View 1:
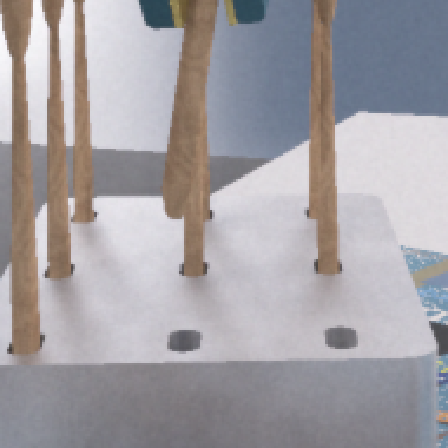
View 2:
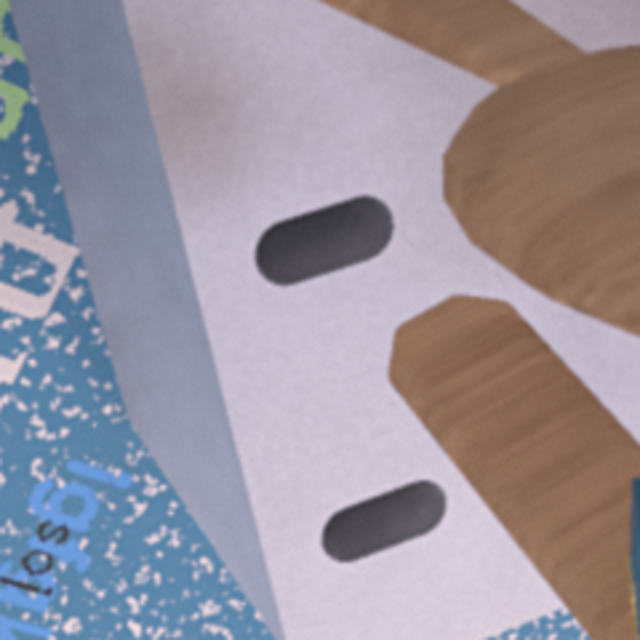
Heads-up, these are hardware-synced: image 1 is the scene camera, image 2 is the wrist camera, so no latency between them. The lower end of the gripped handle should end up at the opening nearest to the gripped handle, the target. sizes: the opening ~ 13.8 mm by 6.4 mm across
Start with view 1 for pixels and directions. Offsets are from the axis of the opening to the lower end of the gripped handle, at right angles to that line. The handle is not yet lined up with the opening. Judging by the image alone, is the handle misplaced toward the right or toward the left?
Toward the left
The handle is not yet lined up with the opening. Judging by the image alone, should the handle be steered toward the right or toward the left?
Toward the right
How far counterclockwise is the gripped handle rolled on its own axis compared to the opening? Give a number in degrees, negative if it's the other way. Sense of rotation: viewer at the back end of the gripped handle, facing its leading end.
13
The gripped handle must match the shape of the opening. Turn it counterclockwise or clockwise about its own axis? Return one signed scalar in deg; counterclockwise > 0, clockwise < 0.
-13
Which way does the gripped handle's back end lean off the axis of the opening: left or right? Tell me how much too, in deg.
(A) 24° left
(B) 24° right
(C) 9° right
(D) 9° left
C
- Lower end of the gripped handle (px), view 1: (172, 215)
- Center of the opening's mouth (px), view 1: (184, 340)
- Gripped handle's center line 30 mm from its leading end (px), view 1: (194, 64)
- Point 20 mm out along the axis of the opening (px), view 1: (182, 241)
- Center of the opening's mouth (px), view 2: (325, 240)
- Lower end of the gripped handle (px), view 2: (431, 321)
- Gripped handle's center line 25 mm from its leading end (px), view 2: (576, 491)
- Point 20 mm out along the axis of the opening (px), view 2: (409, 318)
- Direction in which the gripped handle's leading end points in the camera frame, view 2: [-0.45, -0.56, 0.70]
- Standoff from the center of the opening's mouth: 0.0254 m
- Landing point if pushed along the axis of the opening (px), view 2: (322, 221)
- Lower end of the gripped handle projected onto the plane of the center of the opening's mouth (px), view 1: (175, 340)
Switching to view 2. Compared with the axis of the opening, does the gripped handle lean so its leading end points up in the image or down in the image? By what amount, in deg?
Up, 9°
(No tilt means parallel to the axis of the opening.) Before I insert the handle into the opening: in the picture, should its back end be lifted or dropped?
Lifted
